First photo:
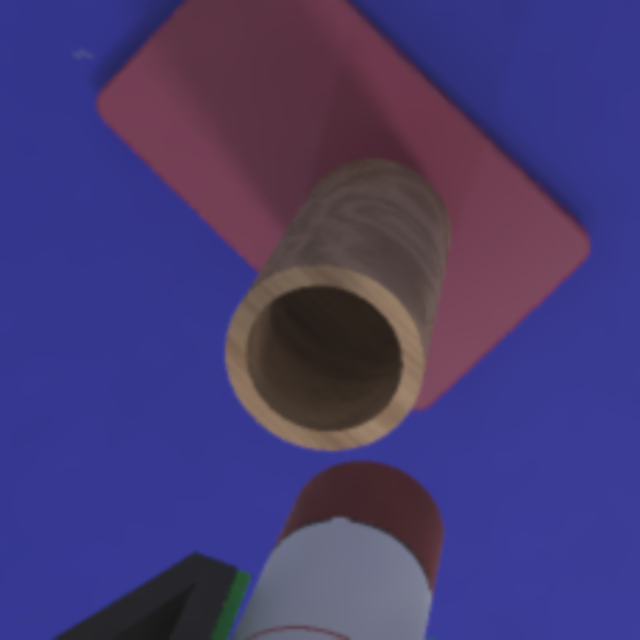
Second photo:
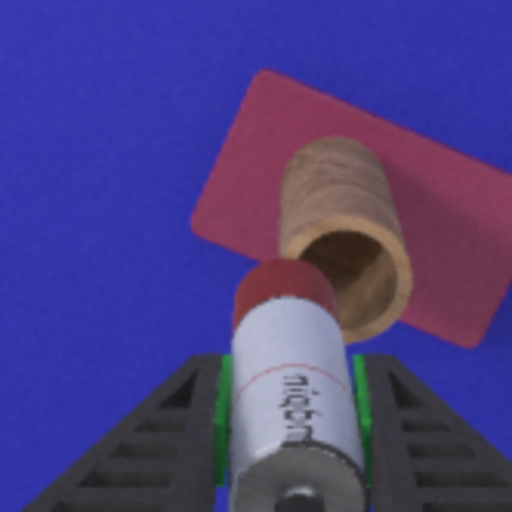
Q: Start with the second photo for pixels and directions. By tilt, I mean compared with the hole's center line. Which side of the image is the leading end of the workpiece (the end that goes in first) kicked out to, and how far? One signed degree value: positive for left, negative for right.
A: 2°
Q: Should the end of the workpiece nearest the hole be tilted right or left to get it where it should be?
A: right
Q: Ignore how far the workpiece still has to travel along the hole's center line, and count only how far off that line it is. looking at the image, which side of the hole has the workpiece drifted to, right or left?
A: left
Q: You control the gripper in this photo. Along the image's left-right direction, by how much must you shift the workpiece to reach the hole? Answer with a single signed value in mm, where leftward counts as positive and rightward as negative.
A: -9.2 mm
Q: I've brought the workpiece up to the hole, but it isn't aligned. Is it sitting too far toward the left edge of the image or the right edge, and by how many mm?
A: The left edge, 9.2 mm
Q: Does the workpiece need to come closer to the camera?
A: No.
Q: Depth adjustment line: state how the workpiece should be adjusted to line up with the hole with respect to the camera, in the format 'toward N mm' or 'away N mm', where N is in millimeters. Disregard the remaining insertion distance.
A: away 5.8 mm
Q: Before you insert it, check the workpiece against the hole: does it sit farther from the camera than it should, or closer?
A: Closer
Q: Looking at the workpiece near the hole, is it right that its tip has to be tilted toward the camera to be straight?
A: No
